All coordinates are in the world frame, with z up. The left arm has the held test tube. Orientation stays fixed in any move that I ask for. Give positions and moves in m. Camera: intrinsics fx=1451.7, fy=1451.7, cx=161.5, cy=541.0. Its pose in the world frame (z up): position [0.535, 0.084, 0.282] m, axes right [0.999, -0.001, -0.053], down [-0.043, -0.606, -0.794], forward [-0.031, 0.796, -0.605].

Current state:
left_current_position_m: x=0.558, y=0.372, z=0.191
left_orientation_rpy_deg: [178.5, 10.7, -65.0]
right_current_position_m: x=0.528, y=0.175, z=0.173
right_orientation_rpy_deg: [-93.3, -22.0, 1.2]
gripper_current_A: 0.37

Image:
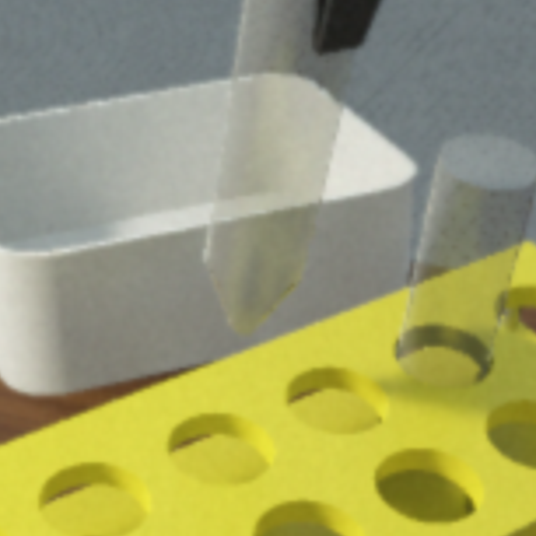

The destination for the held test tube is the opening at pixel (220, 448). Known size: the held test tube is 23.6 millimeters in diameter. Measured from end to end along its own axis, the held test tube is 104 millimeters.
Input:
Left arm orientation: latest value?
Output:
[178.5, 10.7, -65.0]
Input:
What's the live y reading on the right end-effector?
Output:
0.175
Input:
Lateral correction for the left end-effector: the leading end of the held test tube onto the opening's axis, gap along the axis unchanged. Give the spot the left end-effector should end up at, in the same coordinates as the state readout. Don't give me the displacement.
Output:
x=0.553, y=0.346, z=0.187
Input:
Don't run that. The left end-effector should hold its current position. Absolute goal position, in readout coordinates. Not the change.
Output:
x=0.558, y=0.372, z=0.191
